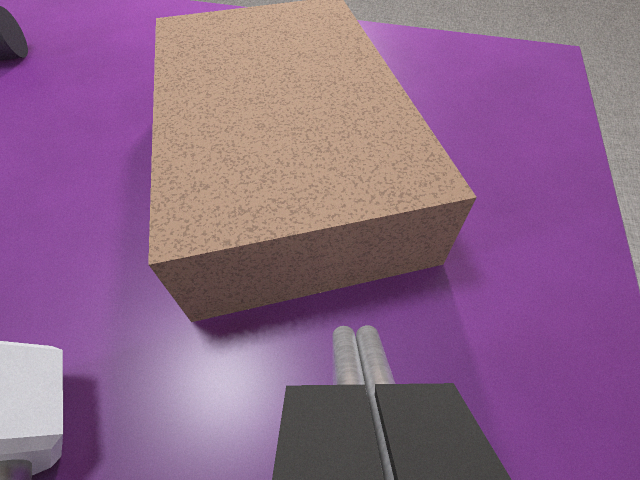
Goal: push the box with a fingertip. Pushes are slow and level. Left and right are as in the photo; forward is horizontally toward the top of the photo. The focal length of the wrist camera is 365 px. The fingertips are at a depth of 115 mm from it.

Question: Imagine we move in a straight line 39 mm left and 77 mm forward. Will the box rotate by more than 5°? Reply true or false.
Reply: true

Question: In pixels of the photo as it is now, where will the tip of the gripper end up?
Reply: (257, 182)

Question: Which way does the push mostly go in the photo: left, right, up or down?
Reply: up
